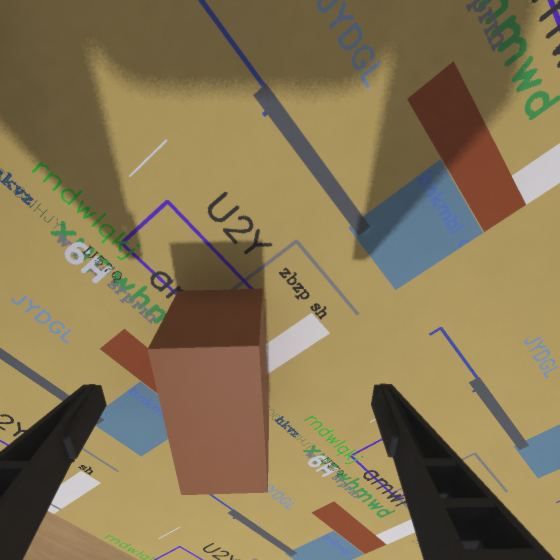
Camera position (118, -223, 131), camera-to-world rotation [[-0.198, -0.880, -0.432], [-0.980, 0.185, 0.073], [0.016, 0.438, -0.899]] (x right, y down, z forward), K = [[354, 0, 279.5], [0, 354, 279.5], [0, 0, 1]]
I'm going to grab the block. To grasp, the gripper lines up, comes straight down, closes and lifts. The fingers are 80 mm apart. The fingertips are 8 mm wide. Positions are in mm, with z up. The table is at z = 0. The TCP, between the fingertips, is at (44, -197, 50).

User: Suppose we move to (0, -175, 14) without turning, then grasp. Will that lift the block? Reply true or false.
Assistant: true

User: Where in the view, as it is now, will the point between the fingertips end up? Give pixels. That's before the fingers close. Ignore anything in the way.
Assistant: (221, 416)

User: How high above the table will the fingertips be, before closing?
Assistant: 14 mm

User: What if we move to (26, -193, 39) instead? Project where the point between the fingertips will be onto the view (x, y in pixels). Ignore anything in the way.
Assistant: (244, 411)

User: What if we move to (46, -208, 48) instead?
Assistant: (272, 377)
